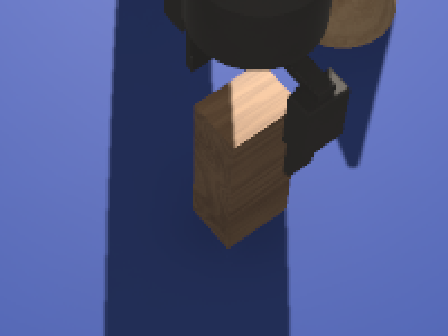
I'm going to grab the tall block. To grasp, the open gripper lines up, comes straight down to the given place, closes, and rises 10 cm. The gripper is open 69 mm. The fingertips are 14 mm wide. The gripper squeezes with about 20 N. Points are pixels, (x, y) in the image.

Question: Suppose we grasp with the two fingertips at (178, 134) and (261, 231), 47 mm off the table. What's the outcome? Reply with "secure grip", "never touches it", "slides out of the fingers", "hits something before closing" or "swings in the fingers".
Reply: secure grip
